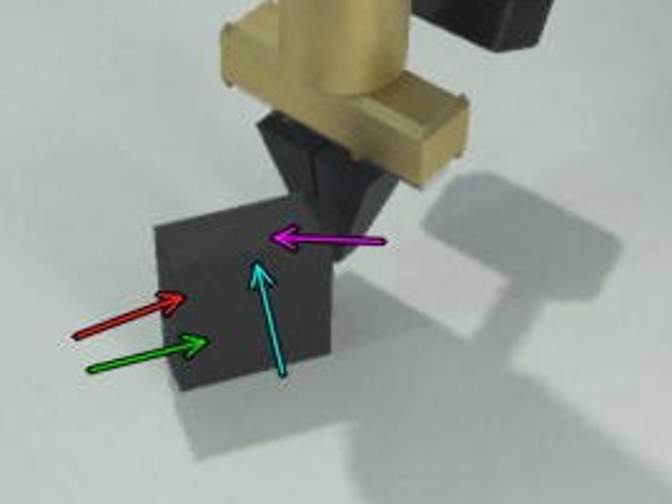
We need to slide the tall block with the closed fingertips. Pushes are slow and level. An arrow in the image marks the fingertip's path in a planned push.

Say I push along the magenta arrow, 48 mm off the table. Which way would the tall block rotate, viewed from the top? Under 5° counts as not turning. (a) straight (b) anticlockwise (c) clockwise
b
